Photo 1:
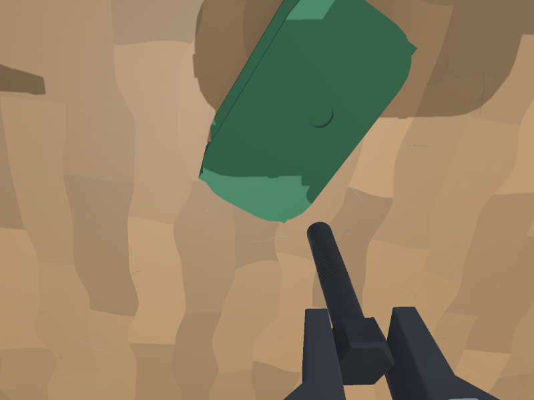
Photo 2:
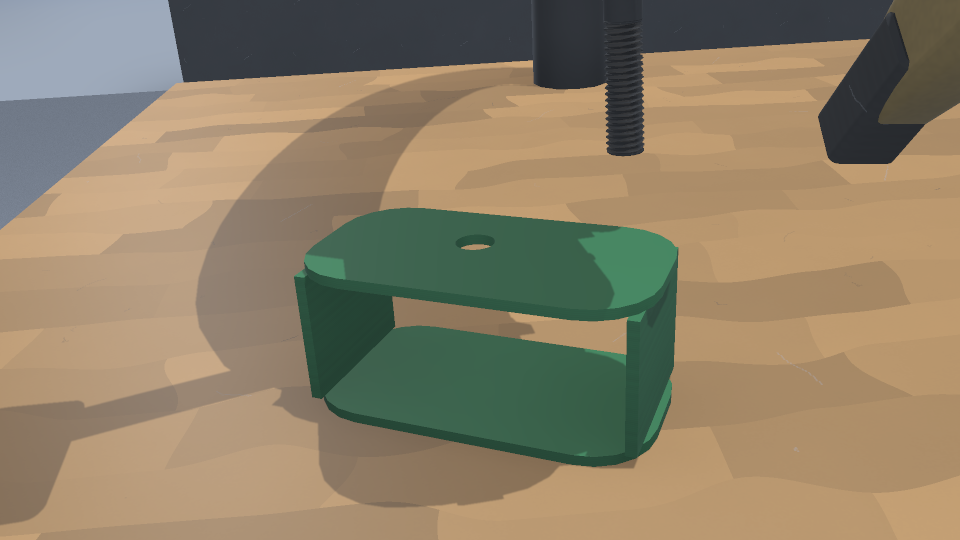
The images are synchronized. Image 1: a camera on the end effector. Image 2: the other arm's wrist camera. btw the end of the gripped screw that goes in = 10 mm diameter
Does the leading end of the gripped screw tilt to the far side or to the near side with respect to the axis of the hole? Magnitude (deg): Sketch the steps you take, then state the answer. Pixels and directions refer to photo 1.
Leading end at (318, 231)
50 mm back along its center line: (348, 323)
If it were straight, that would be at (342, 326)
The difference has a component of 0.8 px to the near side
At about 2.48 px/mm, that's 0.8 / 2.48 = 0.3 mm
Its tail end leans asin(0.3 / 50) = 0° that way
Final answer: 0 deg
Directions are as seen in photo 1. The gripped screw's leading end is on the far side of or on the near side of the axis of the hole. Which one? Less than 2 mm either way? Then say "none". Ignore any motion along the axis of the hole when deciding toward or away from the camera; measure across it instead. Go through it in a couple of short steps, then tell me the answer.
Photo 1: leading end at (318, 231), hole at (320, 115)
Photo 2: leading end at (625, 151), hole at (475, 242)
Let g be the gap along the axis, d the offset away from photo 1's camera, and s the offset to the right in photo 1
s ≈ -14.4 mm
In photo 1 it looks 41.0 mm out along the axis: 0.34 g + 0.93 d + 0.11 s = 41.0
In photo 2 it looks 21.2 mm out along the axis: 0.93 g + 0.18 d + 0.34 s = 21.2
Solving: g = 20.7 mm, d = 38.2 mm
Final answer: far side
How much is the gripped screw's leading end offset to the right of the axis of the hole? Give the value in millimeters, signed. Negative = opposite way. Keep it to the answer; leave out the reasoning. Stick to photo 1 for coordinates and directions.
-14.4
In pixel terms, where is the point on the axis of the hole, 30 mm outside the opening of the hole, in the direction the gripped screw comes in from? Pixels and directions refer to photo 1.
(332, 143)
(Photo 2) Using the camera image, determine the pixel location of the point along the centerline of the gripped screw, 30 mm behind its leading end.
(623, 33)
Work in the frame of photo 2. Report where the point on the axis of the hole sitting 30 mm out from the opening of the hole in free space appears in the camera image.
(468, 131)
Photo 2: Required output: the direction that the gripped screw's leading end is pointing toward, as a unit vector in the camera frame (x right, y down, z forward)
[0.08, 0.92, 0.38]
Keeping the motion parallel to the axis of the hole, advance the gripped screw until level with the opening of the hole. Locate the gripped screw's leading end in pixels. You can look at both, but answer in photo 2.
(624, 225)
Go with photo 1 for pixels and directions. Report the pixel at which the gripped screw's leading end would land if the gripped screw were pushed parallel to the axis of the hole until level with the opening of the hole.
(312, 205)
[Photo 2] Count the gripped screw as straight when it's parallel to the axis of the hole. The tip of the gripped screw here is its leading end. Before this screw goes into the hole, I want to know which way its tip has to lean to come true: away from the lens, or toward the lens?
Away from the lens
